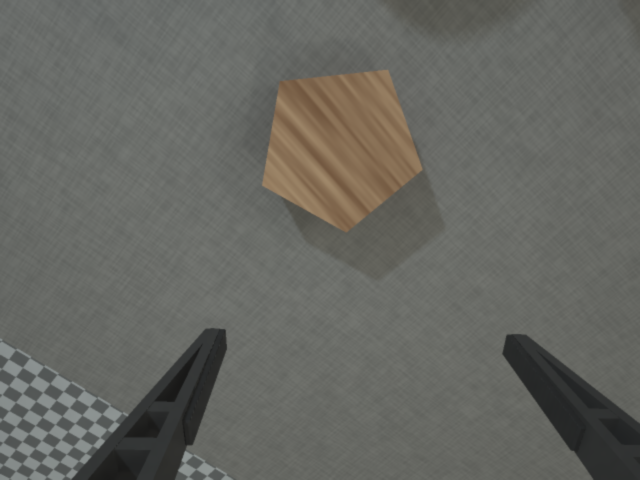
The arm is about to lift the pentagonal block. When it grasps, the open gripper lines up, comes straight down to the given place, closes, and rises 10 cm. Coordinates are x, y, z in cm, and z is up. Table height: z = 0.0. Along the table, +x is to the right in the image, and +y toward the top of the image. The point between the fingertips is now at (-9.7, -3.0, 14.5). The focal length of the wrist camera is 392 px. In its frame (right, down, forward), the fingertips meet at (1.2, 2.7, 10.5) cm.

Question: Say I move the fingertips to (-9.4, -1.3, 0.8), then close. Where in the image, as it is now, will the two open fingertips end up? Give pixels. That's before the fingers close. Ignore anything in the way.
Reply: (281, 175) and (408, 178)

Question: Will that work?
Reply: No.
